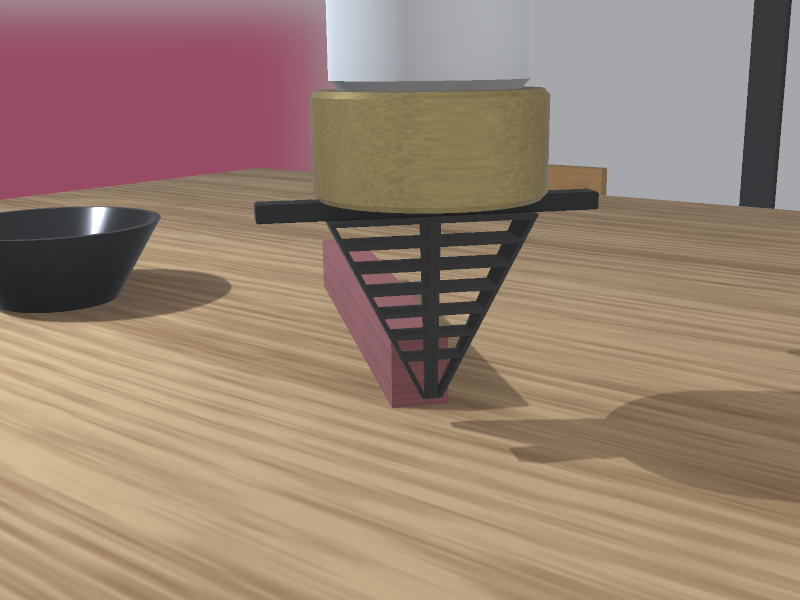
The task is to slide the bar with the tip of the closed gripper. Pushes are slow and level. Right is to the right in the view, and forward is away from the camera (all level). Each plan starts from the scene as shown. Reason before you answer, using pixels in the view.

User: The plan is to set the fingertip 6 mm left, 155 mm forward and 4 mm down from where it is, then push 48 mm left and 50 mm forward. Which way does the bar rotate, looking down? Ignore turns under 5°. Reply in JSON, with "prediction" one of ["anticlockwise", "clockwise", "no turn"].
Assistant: Center of mass: (372, 304)
Path: (409, 298) to (322, 278)
Looking along the push, its line passes 40 mm right of the center of mass.
Pushing on the right turns it counterclockwise.
Answer: {"prediction": "anticlockwise"}

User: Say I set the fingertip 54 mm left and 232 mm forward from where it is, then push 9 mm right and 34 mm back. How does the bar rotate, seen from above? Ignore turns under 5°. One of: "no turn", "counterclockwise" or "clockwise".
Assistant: Center of mass: (372, 304)
Path: (326, 262) to (337, 274)
The line of the push goes through the center of mass.
That leaves almost no lever to turn it.
Answer: no turn
